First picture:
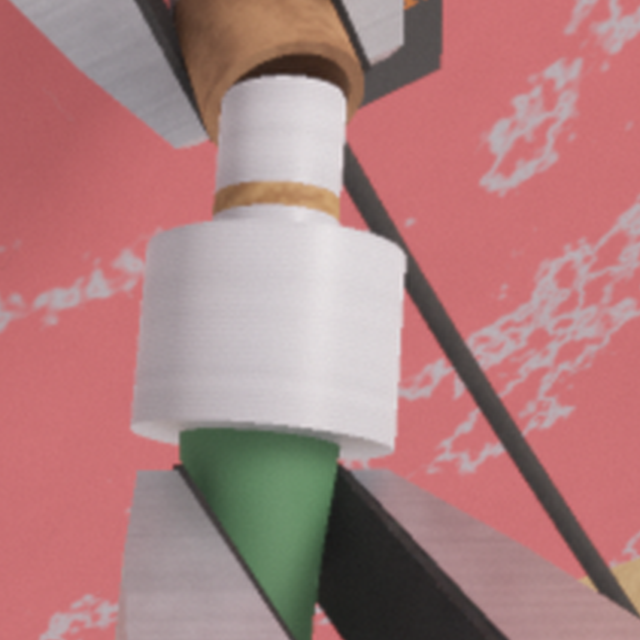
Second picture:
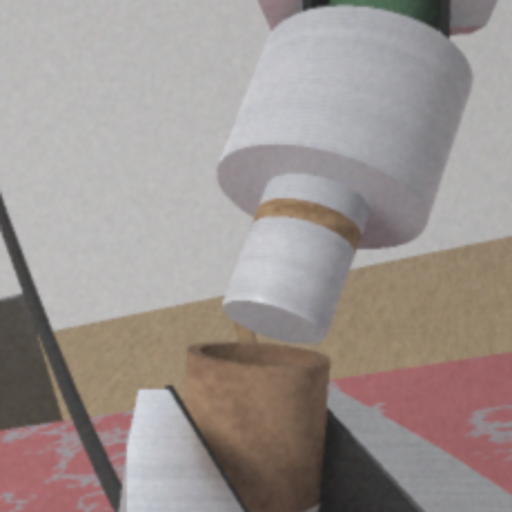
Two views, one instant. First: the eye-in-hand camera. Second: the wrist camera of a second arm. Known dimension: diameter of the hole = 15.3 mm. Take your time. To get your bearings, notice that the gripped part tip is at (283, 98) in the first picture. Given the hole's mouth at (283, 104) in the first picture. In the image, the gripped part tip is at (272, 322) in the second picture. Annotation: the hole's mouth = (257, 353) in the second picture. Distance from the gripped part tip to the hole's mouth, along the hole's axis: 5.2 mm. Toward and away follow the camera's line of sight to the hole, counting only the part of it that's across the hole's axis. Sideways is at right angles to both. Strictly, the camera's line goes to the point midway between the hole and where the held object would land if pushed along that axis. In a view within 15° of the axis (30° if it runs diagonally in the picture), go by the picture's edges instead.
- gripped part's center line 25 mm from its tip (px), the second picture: (332, 156)
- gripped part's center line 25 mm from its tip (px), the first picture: (267, 313)
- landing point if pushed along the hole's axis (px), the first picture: (272, 68)
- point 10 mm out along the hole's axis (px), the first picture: (305, 162)
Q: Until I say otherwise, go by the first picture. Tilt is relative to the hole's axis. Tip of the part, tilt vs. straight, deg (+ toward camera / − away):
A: 22°
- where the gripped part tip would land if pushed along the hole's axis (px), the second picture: (269, 362)
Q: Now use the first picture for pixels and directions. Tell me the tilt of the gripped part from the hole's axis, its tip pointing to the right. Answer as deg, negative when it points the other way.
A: 22
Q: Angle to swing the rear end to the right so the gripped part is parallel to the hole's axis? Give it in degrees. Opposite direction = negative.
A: 22
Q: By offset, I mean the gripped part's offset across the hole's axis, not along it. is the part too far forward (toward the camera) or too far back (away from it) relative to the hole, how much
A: too far forward, 6 mm
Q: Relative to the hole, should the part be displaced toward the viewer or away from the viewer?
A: Away from the viewer
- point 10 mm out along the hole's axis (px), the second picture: (262, 280)
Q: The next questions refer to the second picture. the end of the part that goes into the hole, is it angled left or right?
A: left
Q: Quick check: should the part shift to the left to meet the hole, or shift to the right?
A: It should shift to the left.
